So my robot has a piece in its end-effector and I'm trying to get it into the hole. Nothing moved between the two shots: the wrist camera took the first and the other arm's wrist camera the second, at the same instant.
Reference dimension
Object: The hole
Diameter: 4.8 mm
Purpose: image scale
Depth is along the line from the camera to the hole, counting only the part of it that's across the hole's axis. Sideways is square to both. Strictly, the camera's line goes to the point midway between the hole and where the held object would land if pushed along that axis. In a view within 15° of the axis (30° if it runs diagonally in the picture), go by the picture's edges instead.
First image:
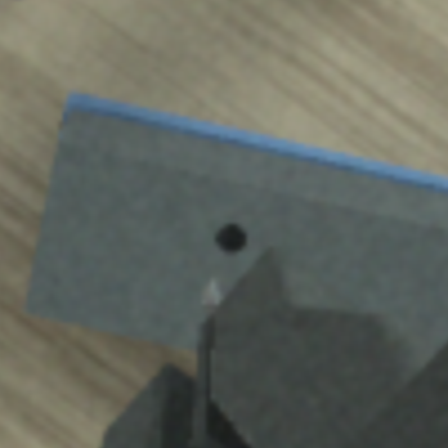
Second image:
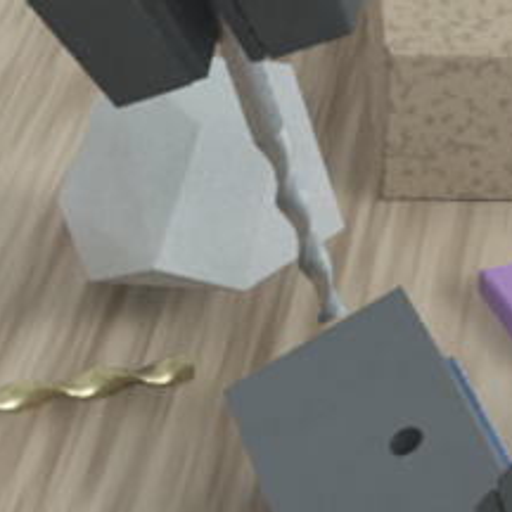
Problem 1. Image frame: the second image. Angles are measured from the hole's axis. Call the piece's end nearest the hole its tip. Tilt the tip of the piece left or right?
Right

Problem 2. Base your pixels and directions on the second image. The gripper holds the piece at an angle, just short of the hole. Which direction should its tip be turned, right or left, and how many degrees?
Right, 9.9 degrees

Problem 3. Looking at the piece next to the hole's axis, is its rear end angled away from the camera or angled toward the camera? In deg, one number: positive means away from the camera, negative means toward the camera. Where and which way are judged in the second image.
-6.1

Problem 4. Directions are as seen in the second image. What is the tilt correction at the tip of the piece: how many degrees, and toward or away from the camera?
6.1° toward the camera

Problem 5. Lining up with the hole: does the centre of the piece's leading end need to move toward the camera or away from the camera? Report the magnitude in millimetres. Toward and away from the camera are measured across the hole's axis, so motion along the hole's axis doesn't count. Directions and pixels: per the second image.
Toward, 2 mm
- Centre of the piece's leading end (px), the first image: (213, 292)
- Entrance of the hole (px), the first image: (231, 238)
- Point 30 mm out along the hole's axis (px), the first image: (229, 327)
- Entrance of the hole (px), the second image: (405, 441)
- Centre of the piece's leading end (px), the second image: (331, 315)
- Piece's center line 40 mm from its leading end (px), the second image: (241, 56)
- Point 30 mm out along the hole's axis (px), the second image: (303, 283)
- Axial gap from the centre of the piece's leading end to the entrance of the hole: 22 mm
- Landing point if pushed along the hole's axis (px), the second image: (404, 427)
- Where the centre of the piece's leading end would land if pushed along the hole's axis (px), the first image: (216, 231)

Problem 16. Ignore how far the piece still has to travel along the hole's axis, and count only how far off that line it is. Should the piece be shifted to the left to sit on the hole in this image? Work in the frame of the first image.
No

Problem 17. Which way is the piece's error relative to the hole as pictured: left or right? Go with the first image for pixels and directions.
Left
